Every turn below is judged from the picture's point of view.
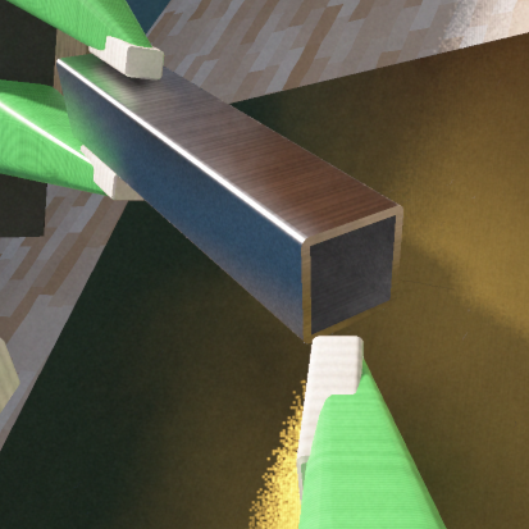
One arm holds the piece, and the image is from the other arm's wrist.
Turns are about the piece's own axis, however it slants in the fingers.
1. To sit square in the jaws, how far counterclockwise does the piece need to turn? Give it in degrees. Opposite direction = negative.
-16
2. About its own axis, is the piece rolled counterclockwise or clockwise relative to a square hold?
counterclockwise
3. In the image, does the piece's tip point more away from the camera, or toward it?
toward
